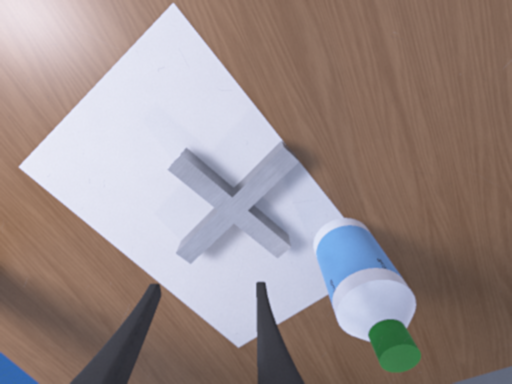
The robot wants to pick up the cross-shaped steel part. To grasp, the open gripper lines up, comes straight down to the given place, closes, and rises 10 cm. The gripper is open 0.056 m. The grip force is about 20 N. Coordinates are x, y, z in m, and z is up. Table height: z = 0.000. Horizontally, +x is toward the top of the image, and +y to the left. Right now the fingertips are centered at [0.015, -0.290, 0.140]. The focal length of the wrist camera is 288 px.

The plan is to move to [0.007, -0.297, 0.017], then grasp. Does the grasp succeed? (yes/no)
yes
